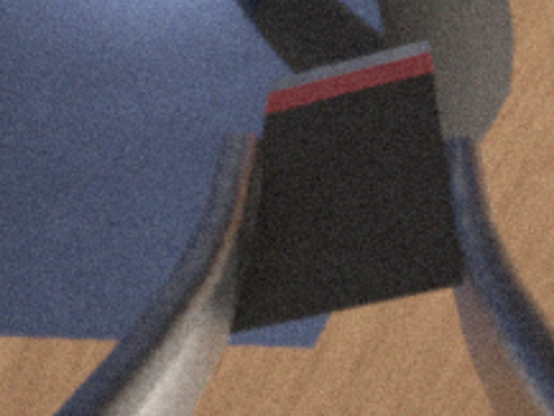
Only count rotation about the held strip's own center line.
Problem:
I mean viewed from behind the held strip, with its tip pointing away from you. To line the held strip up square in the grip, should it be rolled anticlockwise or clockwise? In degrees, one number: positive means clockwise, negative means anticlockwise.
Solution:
18

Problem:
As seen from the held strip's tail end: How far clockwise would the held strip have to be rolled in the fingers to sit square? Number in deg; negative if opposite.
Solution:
18

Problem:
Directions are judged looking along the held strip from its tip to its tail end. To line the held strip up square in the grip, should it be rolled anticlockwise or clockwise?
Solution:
anticlockwise
